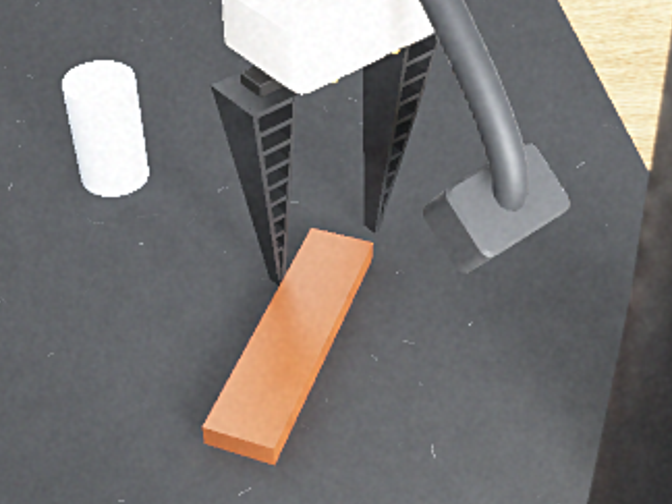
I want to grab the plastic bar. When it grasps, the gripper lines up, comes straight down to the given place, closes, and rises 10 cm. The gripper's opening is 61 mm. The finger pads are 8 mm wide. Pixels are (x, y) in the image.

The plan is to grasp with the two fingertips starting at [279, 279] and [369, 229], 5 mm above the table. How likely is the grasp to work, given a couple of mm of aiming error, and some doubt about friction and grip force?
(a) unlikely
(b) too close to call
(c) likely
a
